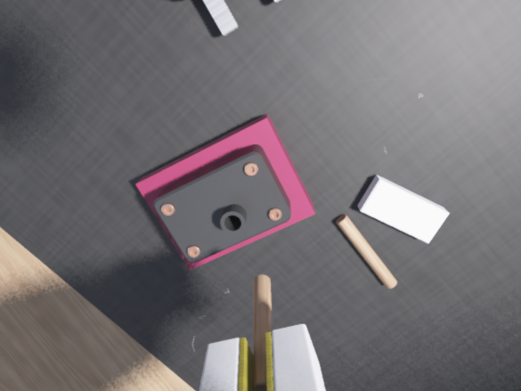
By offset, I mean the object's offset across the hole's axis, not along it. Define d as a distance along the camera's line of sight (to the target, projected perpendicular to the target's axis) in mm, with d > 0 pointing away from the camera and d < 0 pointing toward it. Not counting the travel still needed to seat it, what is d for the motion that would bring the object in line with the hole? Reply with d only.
-8.5
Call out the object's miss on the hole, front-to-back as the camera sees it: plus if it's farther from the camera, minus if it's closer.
+8.5 mm
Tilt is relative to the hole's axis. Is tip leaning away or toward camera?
toward
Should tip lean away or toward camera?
away
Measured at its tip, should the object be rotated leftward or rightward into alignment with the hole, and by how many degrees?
Rightward, 4°
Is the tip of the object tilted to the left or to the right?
The tip is tilted to the left.
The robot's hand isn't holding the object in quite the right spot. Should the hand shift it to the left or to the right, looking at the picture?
It should shift it to the left.
